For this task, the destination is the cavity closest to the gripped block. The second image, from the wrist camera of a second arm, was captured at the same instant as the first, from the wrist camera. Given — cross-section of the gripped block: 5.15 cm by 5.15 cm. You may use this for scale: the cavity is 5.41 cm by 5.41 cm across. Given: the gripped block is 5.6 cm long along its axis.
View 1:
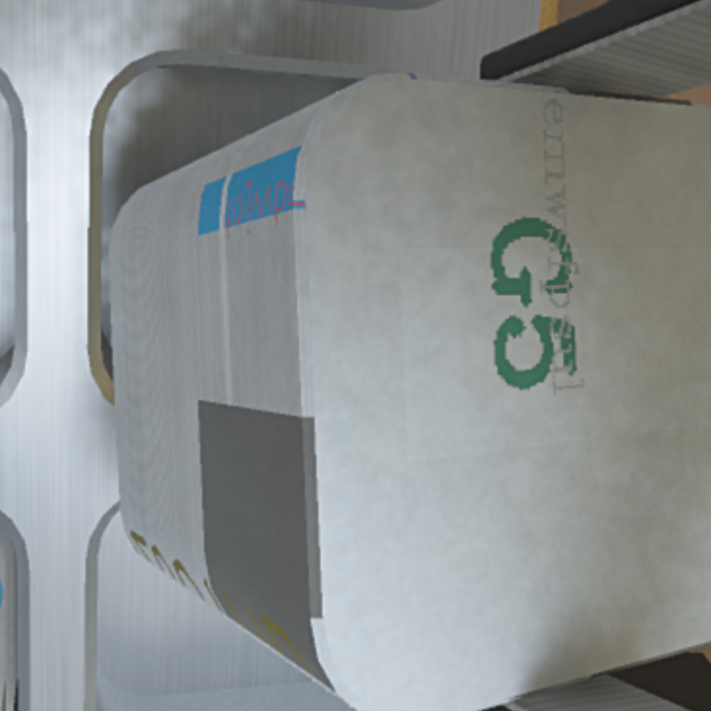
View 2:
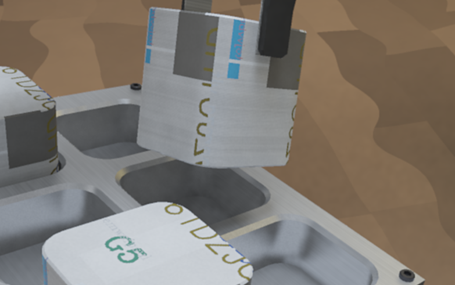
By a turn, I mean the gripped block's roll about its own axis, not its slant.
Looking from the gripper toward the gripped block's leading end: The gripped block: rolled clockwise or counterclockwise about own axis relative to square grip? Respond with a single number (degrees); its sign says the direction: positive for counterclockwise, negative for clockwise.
6.7

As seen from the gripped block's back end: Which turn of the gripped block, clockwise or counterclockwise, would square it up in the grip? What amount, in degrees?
Clockwise, 6.7°

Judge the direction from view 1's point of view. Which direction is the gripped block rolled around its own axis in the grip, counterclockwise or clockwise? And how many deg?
Counterclockwise, 6.7°

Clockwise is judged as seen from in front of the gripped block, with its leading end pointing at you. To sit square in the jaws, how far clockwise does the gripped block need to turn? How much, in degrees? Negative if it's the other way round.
-6.7
